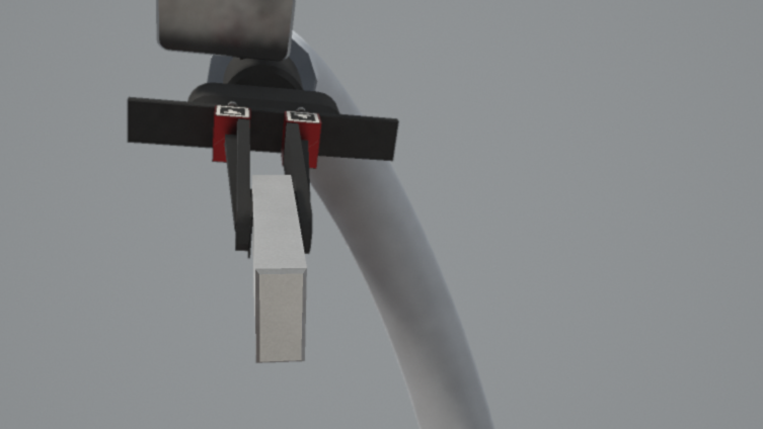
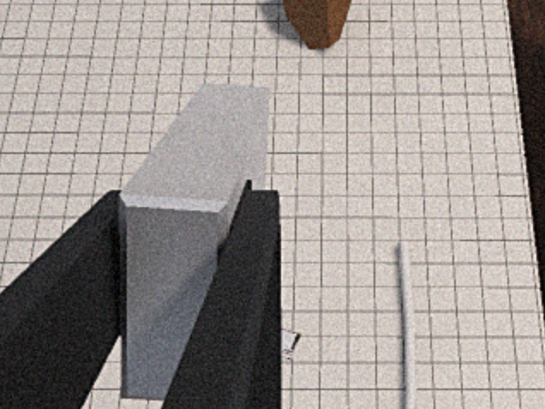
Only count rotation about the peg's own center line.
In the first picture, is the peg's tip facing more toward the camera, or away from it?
toward

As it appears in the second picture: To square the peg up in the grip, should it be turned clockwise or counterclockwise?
counterclockwise
